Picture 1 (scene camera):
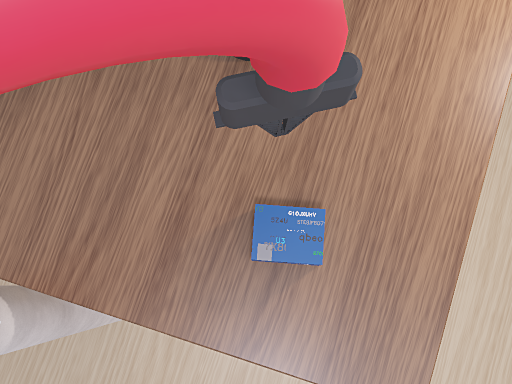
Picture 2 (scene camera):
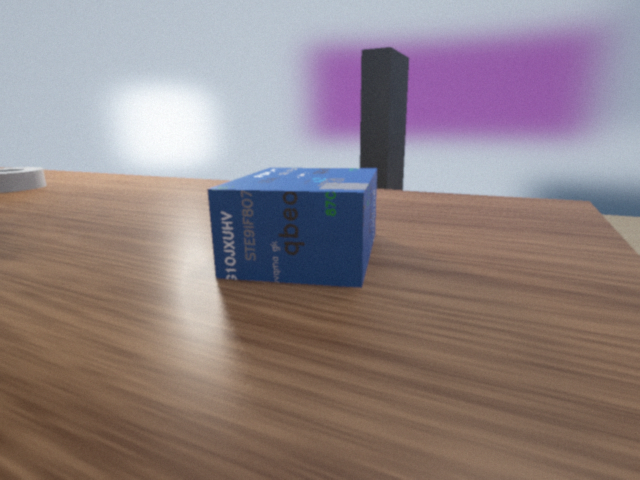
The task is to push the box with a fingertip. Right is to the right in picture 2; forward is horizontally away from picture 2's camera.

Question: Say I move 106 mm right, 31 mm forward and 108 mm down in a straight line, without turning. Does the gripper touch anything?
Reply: Yes
